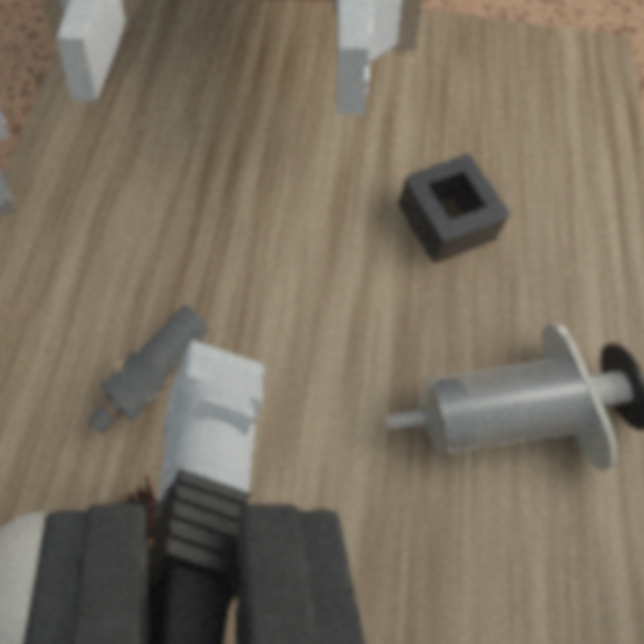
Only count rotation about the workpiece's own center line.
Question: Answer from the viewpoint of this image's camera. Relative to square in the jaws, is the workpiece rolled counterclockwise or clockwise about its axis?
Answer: clockwise

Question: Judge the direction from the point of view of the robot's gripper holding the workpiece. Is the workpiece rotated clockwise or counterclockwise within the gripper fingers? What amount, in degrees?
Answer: clockwise, 17°

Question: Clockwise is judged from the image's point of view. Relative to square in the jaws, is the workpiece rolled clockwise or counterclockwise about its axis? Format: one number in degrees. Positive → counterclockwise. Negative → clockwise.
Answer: -17
